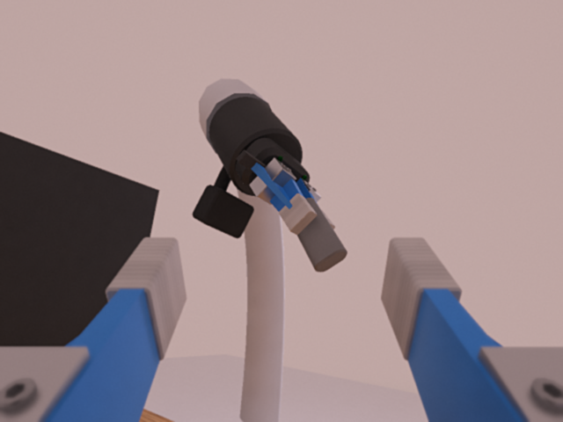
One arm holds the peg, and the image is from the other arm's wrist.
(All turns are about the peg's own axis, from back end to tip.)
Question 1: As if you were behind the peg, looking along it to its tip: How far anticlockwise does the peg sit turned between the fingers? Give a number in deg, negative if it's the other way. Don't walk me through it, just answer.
+11
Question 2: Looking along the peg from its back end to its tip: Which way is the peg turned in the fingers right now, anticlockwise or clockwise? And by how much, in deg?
11° anticlockwise
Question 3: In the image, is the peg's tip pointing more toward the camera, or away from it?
toward
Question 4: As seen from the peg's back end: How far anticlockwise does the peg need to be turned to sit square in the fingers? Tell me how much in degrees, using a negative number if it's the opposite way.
-11
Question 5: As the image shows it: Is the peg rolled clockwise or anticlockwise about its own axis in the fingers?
clockwise
